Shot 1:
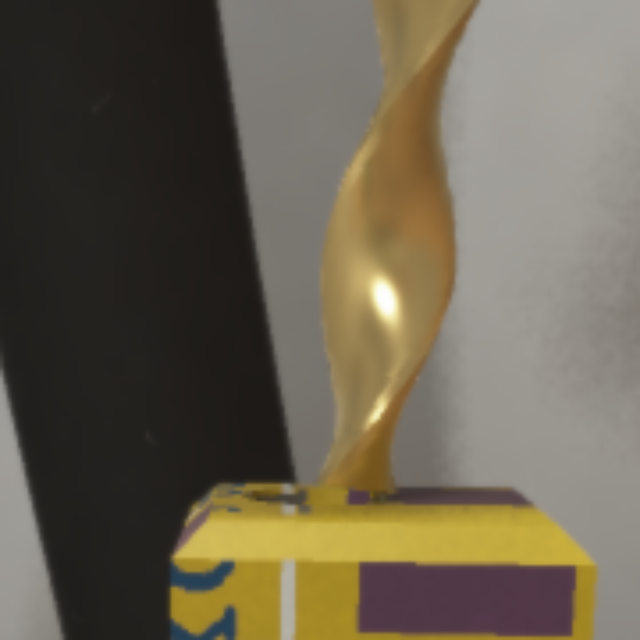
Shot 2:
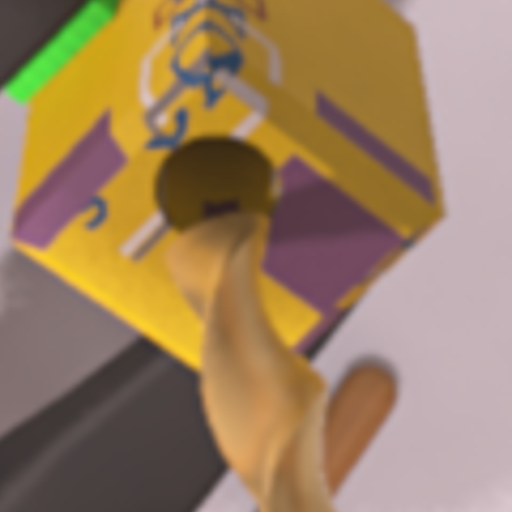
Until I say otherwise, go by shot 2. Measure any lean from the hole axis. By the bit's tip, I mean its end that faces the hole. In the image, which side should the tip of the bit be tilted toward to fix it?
Right
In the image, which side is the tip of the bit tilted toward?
Left
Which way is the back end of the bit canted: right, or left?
It's canted right.
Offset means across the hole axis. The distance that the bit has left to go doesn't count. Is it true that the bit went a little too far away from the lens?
Yes
